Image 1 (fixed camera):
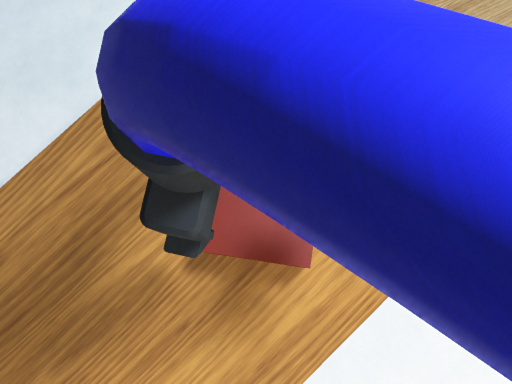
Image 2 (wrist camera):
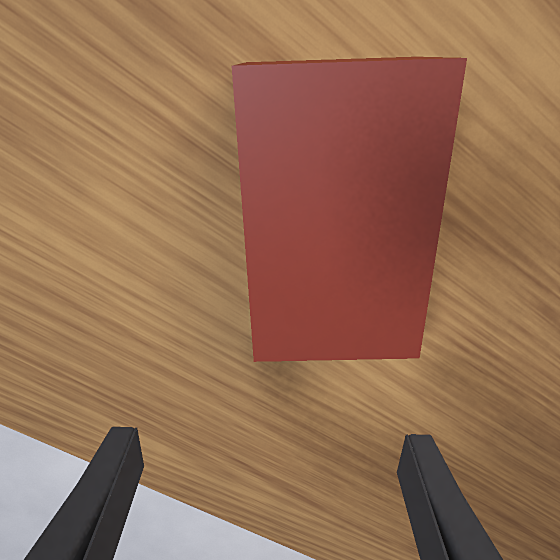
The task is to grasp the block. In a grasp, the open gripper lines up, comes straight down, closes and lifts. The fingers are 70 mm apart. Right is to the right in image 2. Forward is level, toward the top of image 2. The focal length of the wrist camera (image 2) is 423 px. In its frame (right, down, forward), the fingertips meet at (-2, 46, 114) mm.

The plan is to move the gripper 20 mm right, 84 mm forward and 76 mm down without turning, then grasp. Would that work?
Yes.
